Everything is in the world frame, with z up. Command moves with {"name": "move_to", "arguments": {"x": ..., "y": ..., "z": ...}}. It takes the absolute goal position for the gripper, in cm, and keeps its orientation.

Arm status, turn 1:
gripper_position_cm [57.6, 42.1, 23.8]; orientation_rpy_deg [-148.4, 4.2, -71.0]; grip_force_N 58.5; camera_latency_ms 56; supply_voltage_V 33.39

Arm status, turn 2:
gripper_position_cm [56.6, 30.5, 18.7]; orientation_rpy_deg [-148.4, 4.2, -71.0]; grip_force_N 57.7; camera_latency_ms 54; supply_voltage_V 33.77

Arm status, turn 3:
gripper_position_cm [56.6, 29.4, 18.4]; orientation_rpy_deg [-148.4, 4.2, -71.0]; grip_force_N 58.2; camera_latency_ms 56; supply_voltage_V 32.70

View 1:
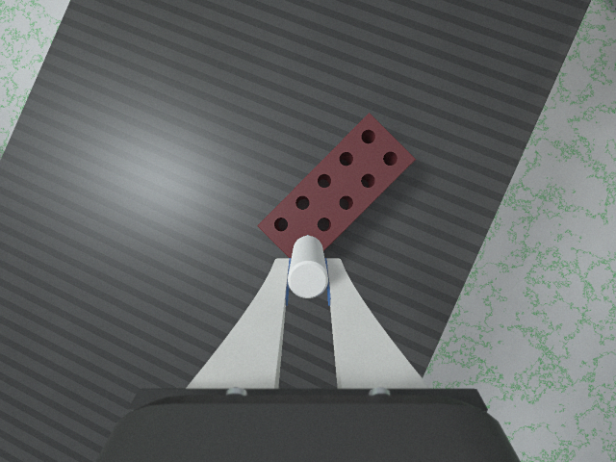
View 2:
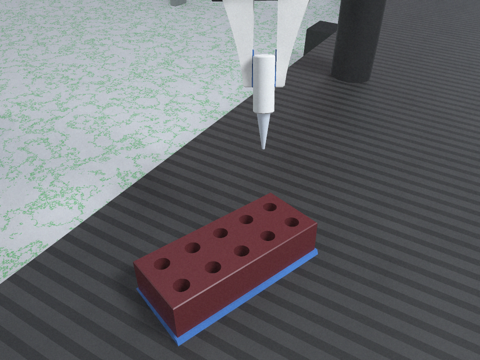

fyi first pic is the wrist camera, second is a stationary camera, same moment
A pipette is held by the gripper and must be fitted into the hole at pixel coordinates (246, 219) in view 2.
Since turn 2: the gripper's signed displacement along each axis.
[0.0, -1.1, -0.3]
